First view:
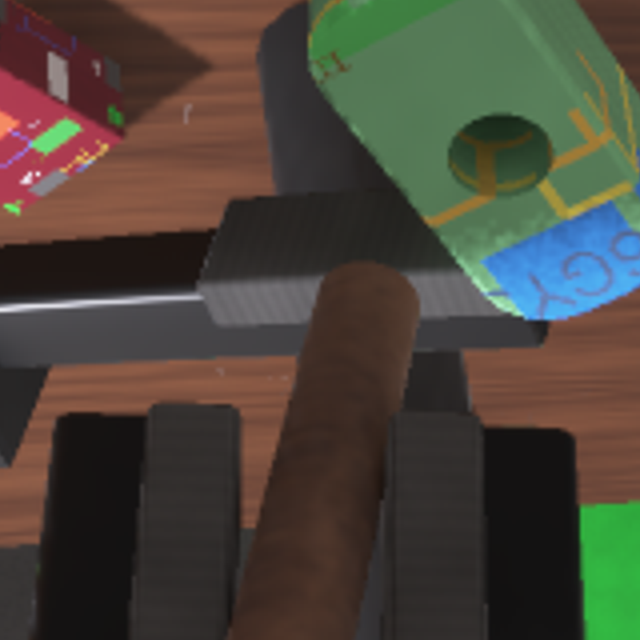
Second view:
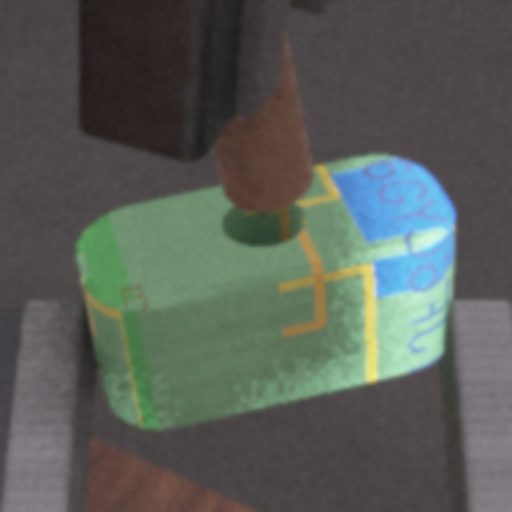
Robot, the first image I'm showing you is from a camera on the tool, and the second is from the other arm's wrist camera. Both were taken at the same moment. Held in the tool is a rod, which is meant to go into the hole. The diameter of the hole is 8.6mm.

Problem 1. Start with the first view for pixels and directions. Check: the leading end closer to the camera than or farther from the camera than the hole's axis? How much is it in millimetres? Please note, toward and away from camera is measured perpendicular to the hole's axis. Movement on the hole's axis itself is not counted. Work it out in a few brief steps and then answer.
The first view: leading end at (369, 298), hole at (500, 156)
The second view: leading end at (269, 185), hole at (264, 221)
Let g be the gap along the axis, d the offset away from the first view's camera, and s the offset to the right in the first view
s ≈ -10.8 mm
In the first view it looks 10.2 mm out along the axis: 0.6 g + 0.8 d + 0.04 s = 10.2
In the second view it looks 3.1 mm out along the axis: 0.81 g - 0.18 d + 0.56 s = 3.1
Solving: g = 12.2 mm, d = 4.1 mm
Answer: 4.1 mm farther
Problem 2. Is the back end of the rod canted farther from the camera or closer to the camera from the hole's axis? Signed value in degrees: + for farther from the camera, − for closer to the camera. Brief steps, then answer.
Leading end at (369, 298)
30 mm back along its center line: (306, 571)
If it were straight, that would be at (367, 592)
The difference has a component of 19.0 px closer to the camera
At about 9.74 px/mm, that's 19.0 / 9.74 = 2.0 mm
Its back end leans asin(2.0 / 30) = 4° that way, so its leading end points farther from the camera
Answer: -4
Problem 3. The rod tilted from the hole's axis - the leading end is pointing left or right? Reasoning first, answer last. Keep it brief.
Leading end at (369, 298)
30 mm back along its center line: (306, 571)
If it were straight, that would be at (367, 592)
The difference has a component of 59.7 px left
At about 14.88 px/mm, that's 59.7 / 14.88 = 4.0 mm
Its back end leans asin(4.0 / 30) = 8° that way, so its leading end points right
Answer: right
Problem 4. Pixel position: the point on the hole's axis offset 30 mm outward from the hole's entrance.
(519, 416)
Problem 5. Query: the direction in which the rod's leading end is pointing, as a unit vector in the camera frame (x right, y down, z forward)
[0.16, -0.71, 0.68]
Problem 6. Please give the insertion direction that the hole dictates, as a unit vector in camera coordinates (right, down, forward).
[0.02, -0.76, 0.65]
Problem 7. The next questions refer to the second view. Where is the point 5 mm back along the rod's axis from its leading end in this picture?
(259, 142)
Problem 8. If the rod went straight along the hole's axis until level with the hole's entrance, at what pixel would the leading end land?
(278, 292)
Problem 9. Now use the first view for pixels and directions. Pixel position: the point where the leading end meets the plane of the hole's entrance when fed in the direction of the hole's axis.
(370, 201)
